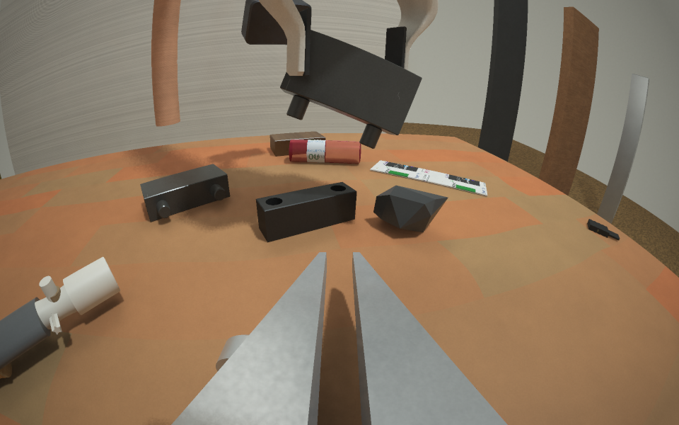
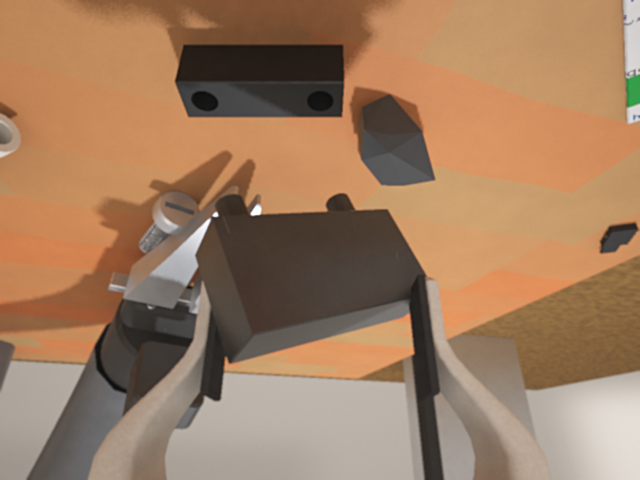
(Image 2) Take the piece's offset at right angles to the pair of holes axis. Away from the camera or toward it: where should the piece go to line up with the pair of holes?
Toward it

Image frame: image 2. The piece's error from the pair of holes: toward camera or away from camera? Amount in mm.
Away from camera, 6.0 mm.

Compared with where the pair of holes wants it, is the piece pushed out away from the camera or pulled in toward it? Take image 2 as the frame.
Pushed out

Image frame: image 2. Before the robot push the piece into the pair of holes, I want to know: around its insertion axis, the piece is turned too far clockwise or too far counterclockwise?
Too far clockwise

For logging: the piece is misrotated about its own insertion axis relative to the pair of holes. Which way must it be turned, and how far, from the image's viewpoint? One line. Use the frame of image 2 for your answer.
counterclockwise 29 degrees

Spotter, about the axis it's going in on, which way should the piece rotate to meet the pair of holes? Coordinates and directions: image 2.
Counterclockwise

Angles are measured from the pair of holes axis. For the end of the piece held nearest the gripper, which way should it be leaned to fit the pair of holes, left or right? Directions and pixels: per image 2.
left

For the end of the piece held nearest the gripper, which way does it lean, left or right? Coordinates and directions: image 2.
right

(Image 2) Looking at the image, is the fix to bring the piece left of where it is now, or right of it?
The fix is to bring it left.

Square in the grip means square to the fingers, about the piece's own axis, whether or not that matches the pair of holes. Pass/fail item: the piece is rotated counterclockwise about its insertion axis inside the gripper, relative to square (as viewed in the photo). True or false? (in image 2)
False

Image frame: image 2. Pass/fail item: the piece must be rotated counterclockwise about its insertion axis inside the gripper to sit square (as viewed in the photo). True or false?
True

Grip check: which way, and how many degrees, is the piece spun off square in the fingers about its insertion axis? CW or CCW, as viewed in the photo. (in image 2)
CW 29°
